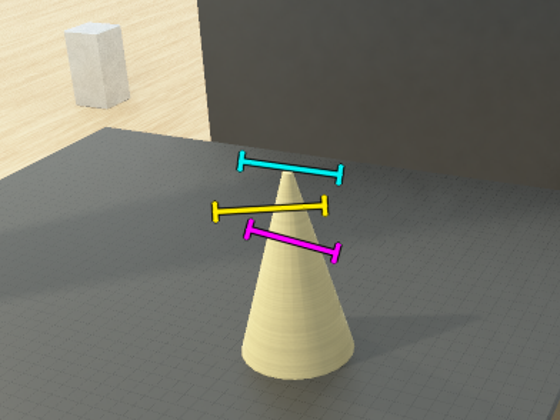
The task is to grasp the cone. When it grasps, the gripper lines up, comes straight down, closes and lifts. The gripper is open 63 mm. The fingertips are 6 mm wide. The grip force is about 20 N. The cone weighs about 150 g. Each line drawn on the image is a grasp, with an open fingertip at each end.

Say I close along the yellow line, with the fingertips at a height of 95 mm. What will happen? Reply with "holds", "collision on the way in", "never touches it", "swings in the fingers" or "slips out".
holds
